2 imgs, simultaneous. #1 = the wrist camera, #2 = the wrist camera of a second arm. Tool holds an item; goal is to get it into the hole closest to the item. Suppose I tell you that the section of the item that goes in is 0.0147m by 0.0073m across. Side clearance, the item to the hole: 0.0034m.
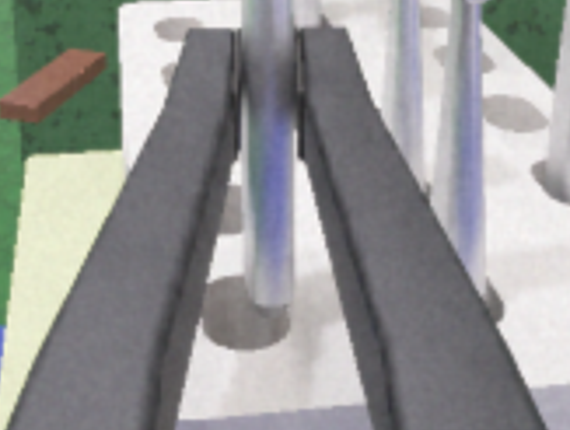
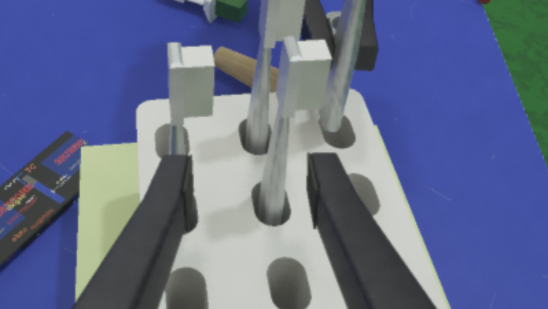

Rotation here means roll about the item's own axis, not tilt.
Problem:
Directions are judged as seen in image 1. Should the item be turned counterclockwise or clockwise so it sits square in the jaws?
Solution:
clockwise

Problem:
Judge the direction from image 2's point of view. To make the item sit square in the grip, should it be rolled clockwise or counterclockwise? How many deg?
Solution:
clockwise, 8°

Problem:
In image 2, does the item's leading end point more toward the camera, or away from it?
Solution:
away
